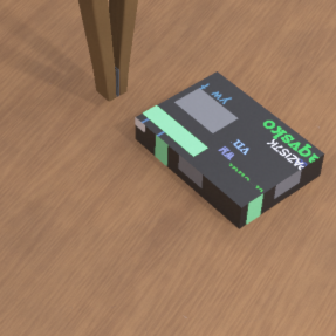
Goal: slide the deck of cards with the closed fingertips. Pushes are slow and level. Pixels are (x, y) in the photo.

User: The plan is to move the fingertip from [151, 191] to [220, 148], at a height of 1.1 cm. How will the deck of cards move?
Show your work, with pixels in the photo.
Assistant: In the photo, it goes mostly right.
The center of mass is at [227, 146].
The push's line passes through the center of mass.
Pushing right, through the center of mass, slides it with almost no turn.
Answer: It slides along with almost no turn.
